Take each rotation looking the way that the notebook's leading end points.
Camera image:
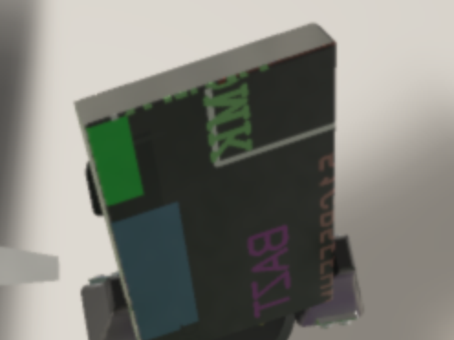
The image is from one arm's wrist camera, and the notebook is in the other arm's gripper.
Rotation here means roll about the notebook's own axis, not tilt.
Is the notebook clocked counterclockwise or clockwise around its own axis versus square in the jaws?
Clockwise
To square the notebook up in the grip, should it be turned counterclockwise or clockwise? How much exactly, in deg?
Counterclockwise, 11°
